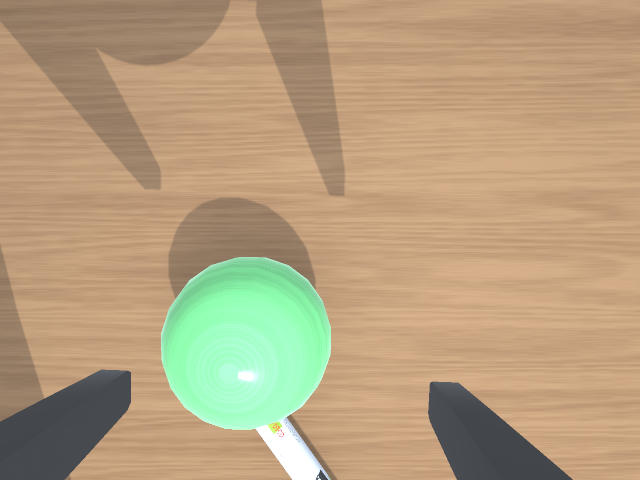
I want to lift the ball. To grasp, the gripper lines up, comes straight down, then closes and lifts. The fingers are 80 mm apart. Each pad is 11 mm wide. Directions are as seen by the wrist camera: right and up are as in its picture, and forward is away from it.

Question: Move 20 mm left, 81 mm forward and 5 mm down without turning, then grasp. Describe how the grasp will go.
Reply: It's held firmly, and lifts cleanly.

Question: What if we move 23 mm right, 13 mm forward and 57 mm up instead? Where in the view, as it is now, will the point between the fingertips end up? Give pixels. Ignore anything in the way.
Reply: (361, 186)

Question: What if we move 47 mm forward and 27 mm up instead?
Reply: (292, 274)
